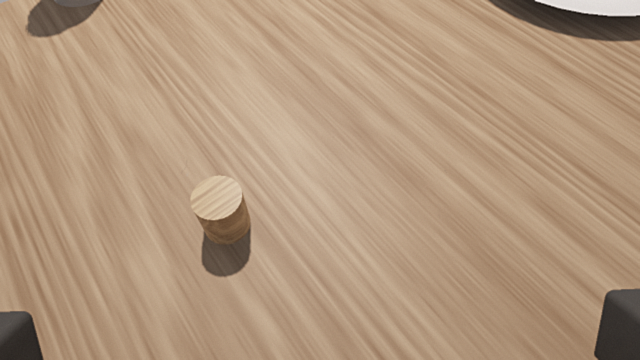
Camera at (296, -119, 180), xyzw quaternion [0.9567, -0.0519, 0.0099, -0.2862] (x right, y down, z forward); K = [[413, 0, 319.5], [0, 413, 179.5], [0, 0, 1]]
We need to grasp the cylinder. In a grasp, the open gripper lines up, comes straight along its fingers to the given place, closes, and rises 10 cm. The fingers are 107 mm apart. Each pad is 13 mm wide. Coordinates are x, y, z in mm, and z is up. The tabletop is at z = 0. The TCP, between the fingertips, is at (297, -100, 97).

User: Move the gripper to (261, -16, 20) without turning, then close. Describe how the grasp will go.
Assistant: It's held firmly, and lifts cleanly.

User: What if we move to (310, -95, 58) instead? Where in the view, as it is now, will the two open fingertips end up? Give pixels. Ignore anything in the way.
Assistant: (174, 348) and (554, 334)

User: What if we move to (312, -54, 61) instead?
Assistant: (189, 214) and (513, 203)
